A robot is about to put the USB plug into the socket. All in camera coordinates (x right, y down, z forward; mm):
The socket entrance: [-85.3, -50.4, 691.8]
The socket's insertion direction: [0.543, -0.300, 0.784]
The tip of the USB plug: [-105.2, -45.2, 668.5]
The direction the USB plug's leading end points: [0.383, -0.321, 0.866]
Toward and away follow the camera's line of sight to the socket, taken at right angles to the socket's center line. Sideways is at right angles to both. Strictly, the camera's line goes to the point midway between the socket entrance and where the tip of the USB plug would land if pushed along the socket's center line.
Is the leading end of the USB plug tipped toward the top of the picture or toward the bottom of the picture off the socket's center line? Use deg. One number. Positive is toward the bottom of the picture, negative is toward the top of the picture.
-4
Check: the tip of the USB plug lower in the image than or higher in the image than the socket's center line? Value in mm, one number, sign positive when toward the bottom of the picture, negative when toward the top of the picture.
-4.7
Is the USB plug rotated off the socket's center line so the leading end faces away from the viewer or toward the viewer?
Away
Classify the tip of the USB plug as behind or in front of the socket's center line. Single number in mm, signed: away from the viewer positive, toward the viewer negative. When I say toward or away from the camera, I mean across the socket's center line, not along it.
+2.1
